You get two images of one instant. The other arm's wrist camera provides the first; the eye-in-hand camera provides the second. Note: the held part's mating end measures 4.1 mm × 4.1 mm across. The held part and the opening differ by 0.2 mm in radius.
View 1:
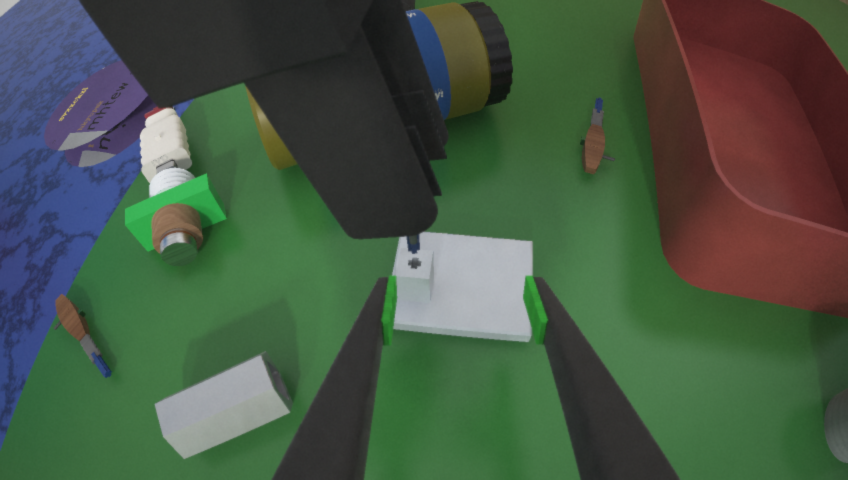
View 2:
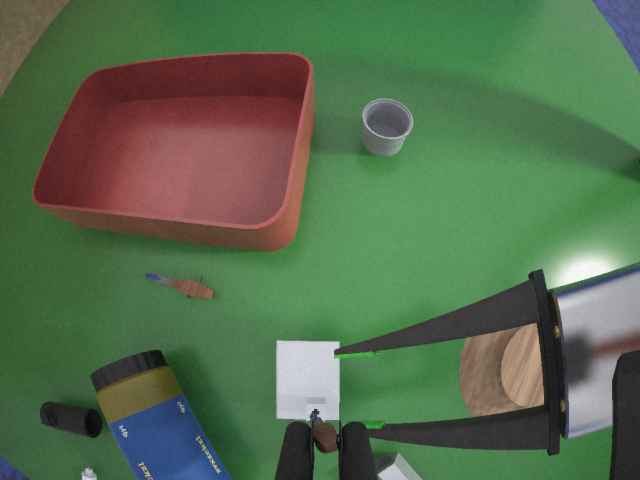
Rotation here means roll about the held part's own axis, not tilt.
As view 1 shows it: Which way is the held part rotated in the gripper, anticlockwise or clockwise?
anticlockwise
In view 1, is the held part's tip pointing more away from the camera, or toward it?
away
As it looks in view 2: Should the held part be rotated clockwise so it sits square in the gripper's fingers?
yes
